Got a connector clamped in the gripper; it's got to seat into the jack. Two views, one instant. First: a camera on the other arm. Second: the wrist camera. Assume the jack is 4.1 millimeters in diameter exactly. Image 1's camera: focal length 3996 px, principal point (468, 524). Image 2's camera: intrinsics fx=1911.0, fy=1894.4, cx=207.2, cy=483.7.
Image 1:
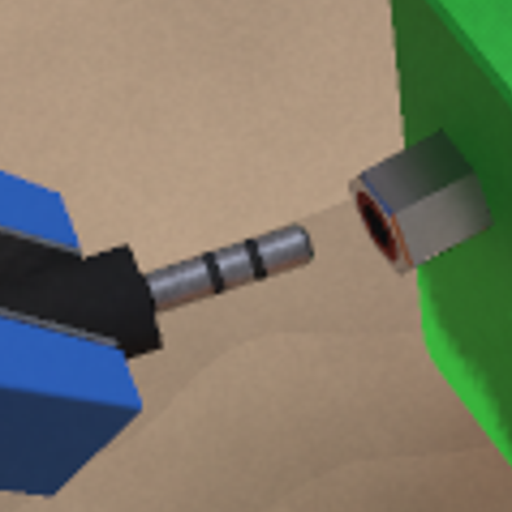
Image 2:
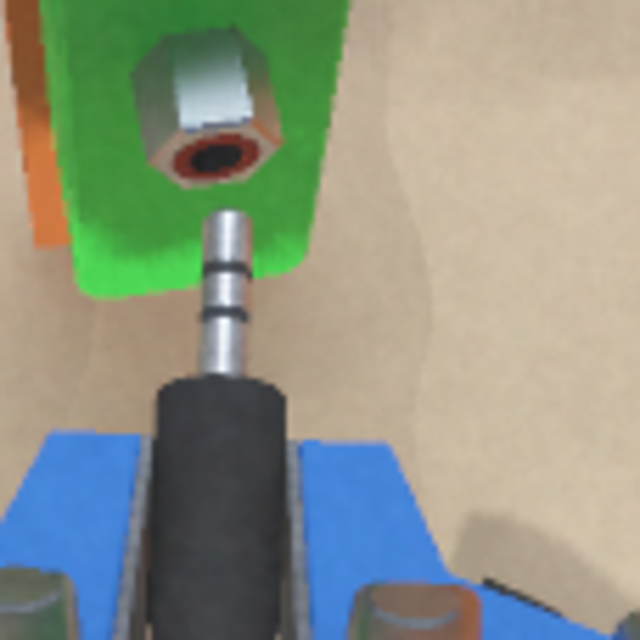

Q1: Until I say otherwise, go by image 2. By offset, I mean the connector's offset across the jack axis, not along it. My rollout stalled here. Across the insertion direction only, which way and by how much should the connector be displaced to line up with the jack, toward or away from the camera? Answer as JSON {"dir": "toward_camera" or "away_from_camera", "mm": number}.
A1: {"dir": "away_from_camera", "mm": 2.4}

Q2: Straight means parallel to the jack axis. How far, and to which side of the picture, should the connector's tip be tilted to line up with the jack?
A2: 12° to the left
